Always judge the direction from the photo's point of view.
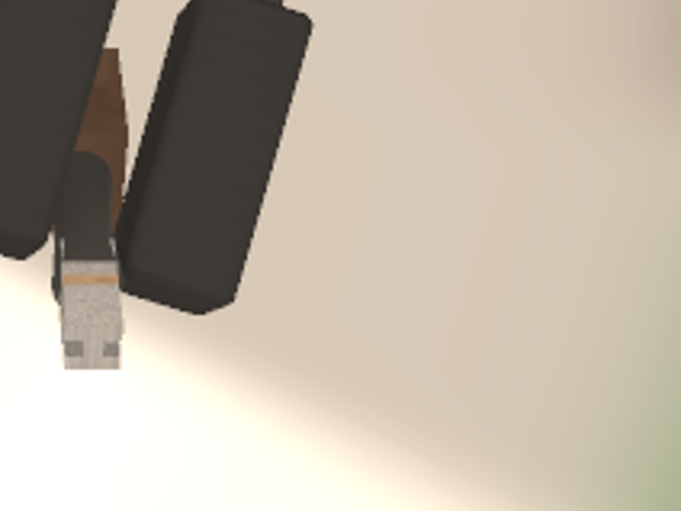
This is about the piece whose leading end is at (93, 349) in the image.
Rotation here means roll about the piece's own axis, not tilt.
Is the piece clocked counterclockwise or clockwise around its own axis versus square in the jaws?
Counterclockwise
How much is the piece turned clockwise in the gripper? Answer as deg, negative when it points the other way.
-15
